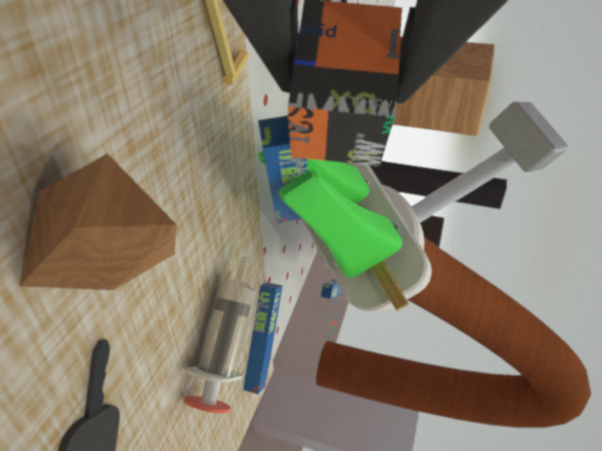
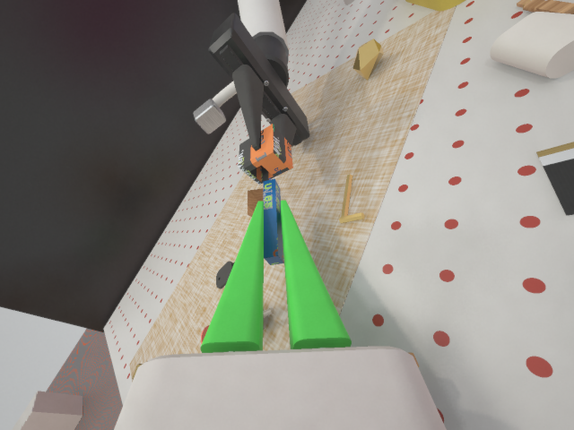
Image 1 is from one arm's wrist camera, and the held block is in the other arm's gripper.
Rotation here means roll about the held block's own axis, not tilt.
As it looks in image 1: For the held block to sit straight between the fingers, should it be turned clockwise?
No
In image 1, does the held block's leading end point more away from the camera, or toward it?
Toward
